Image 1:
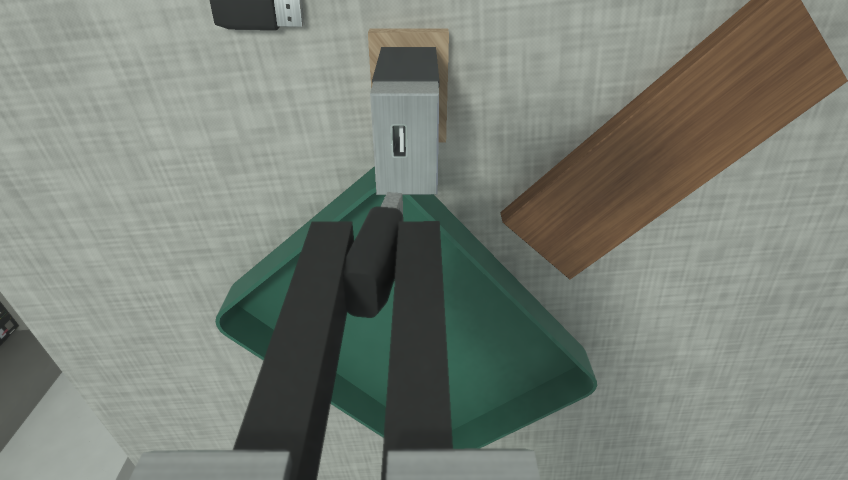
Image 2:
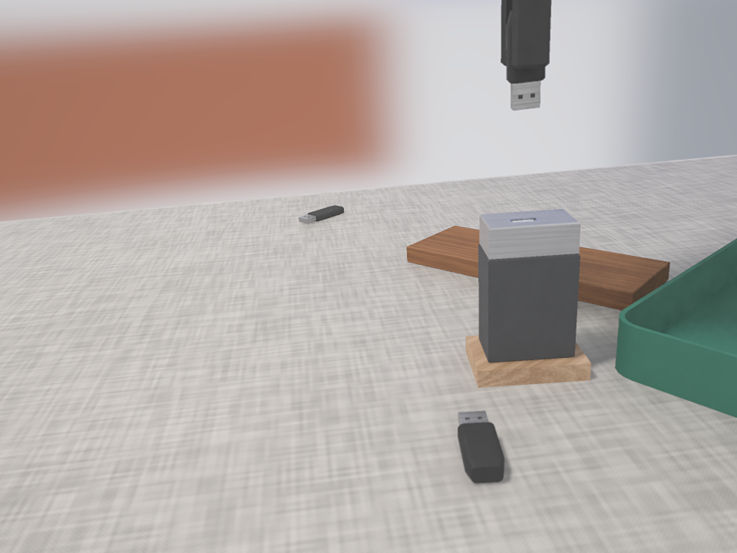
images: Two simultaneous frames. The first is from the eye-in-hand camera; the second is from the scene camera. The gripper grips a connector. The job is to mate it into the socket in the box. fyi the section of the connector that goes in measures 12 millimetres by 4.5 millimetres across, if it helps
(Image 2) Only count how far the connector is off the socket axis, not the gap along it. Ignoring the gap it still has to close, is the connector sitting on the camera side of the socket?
No

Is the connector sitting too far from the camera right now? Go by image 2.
Yes

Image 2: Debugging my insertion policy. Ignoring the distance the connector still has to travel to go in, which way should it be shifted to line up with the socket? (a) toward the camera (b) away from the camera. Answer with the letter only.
a

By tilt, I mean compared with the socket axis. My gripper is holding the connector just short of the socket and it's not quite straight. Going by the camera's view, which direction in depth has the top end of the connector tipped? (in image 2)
Toward the camera
